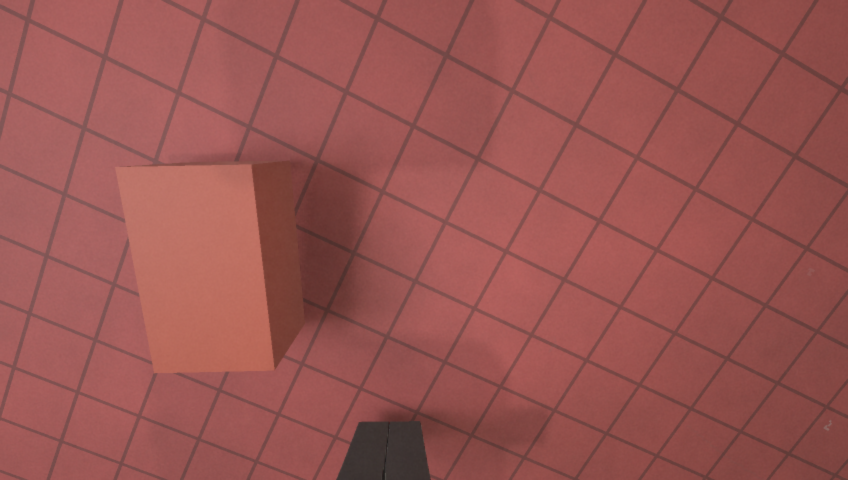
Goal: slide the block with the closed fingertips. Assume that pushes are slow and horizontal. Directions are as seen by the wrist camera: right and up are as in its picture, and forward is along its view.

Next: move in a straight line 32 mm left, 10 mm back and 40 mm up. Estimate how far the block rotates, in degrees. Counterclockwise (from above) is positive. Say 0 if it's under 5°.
0
